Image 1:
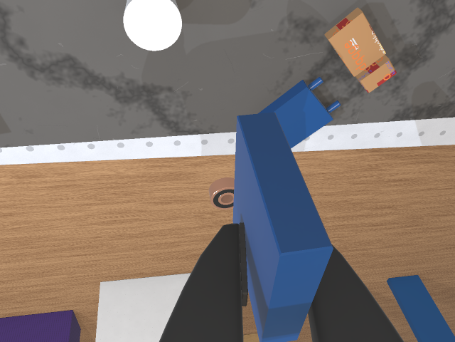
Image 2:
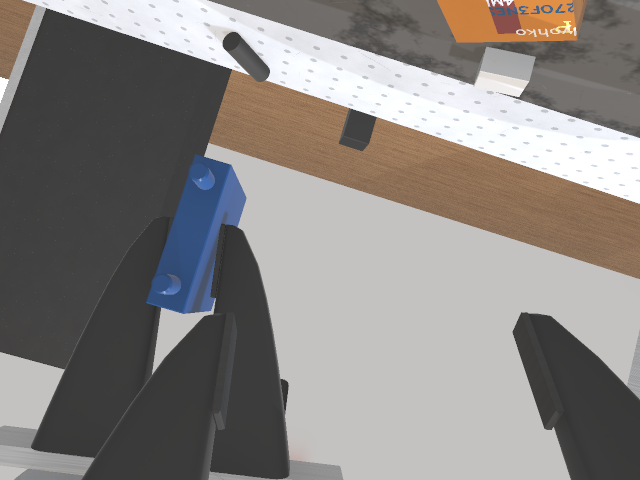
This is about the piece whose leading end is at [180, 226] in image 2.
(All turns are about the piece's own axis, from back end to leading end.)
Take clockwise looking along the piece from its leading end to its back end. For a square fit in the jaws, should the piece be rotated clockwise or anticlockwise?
anticlockwise
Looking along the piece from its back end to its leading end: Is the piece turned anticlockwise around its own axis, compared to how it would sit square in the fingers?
yes
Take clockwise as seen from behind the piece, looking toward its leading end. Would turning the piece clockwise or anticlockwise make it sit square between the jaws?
clockwise
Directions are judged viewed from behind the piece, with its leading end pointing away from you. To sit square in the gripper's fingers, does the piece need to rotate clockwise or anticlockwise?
clockwise
